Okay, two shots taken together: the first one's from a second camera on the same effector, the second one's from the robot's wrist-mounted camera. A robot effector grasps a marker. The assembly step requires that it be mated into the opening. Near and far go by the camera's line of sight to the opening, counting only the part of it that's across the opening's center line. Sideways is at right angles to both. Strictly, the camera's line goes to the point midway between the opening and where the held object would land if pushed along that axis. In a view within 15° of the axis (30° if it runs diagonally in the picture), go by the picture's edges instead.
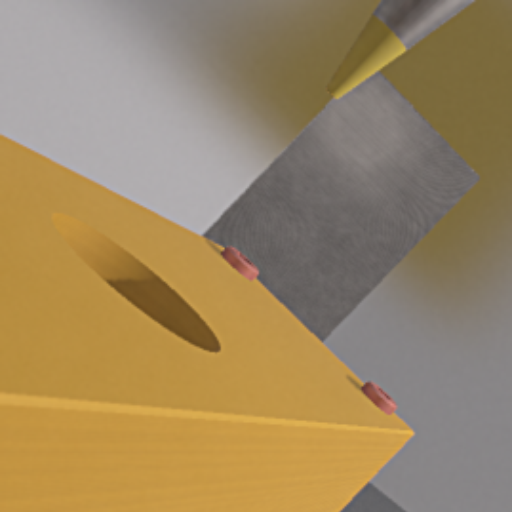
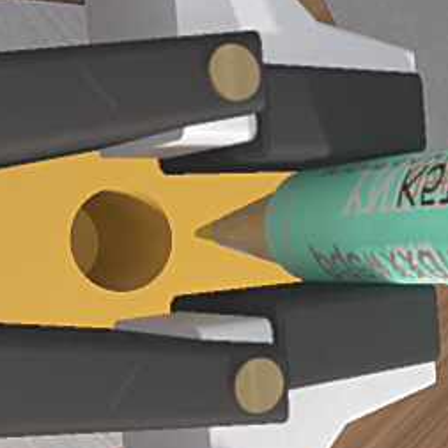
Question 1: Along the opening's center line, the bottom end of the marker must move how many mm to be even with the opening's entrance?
21.7 mm
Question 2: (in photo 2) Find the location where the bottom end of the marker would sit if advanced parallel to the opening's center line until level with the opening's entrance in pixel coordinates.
(132, 237)
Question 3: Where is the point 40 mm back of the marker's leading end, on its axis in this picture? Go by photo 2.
(382, 220)
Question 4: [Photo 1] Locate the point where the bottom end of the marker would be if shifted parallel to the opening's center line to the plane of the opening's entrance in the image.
(147, 284)
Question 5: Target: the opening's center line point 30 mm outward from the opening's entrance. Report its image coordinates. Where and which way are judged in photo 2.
(218, 234)
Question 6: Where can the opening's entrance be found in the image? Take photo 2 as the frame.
(122, 239)
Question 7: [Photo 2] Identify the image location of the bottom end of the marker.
(198, 233)
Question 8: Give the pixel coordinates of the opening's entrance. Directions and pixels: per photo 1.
(140, 284)
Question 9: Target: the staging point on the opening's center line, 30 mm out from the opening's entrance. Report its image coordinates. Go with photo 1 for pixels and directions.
(399, 15)
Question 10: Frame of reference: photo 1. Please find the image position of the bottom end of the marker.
(331, 93)
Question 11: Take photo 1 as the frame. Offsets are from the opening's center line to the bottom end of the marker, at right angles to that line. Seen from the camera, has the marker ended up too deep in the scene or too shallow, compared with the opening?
Too deep
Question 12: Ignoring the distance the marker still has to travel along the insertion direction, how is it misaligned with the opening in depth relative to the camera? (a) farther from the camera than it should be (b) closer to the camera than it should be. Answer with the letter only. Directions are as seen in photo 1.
a
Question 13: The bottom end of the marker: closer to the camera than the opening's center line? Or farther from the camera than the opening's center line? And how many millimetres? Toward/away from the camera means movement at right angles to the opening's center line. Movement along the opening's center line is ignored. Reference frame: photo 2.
farther, 1.5 mm
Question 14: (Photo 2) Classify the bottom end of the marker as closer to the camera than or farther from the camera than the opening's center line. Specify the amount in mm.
farther, 1.5 mm
